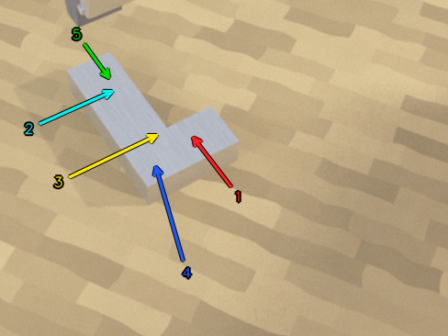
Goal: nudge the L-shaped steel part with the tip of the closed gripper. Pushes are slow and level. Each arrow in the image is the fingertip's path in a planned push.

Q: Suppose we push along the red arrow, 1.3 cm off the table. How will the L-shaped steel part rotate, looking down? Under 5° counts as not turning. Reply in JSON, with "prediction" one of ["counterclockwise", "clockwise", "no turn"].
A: {"prediction": "counterclockwise"}

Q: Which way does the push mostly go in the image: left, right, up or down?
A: up

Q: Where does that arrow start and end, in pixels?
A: From (230, 186) to (193, 137)
